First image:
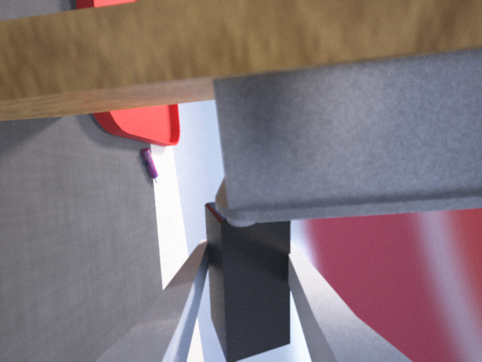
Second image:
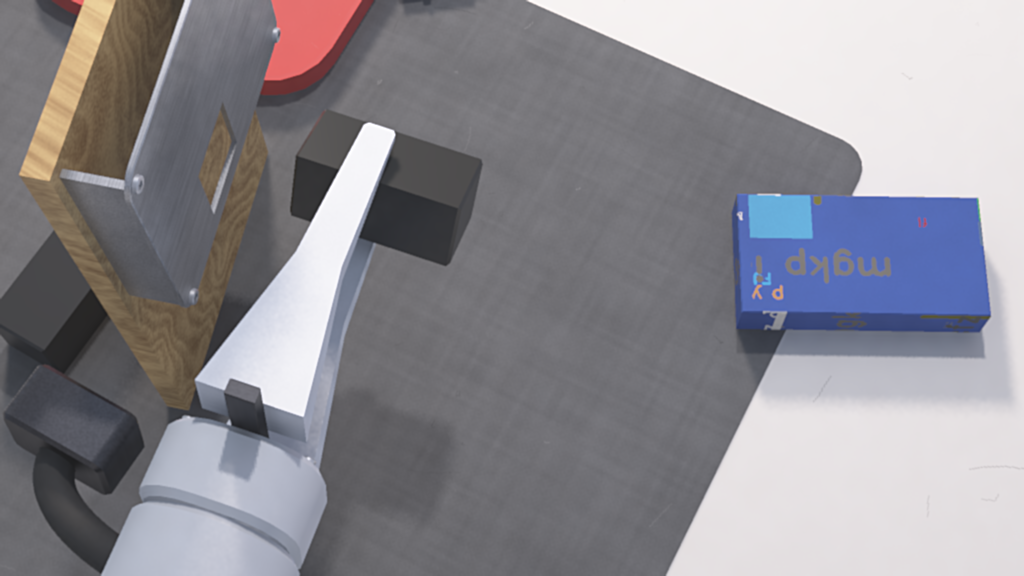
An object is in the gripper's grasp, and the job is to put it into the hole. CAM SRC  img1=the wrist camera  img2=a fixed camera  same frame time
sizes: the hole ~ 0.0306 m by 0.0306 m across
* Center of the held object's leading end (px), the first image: (244, 206)
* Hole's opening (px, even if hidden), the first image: (304, 154)
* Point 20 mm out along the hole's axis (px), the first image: (306, 207)
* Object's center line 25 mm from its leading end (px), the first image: (245, 258)
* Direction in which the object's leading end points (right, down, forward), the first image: [-0.03, -0.98, -0.18]
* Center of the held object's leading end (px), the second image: (306, 161)
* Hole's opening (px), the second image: (218, 158)
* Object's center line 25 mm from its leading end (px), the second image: (368, 181)
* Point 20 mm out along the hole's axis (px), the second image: (271, 168)
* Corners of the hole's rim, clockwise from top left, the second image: (222, 101), (236, 142), (214, 214), (198, 176)
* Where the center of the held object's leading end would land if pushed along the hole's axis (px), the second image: (242, 149)
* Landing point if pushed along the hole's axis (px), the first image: (238, 151)
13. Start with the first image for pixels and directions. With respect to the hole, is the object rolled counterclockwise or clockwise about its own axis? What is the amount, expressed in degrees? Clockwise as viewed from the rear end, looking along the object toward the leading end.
Clockwise, 24°
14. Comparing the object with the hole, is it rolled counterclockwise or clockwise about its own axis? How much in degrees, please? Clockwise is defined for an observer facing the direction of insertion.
Clockwise, 24°
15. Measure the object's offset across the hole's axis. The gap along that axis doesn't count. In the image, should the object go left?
No
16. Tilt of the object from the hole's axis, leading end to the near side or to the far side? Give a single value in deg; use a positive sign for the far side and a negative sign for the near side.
6
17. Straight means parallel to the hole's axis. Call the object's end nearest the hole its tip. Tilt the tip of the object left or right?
Left
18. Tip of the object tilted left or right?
Right
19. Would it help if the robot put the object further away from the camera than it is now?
No
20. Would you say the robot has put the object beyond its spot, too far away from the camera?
Yes
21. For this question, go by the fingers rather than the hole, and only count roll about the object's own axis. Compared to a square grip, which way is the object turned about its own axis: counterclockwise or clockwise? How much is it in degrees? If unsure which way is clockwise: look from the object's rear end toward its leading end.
Clockwise, 20°
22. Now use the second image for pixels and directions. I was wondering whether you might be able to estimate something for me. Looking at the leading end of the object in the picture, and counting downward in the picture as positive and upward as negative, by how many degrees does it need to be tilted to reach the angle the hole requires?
+7°
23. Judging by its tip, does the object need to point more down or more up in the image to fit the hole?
down
